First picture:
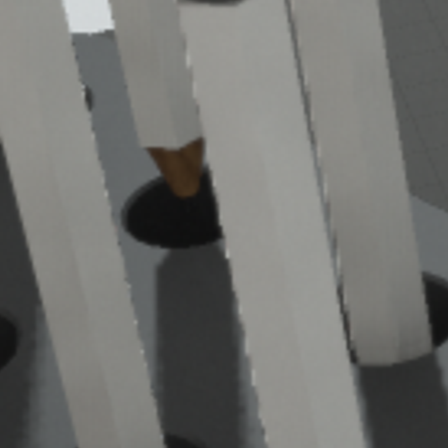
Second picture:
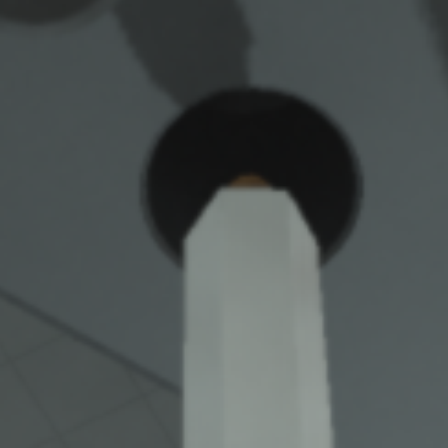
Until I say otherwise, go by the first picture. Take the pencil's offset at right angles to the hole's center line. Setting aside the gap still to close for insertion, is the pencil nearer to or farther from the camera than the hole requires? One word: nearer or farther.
nearer
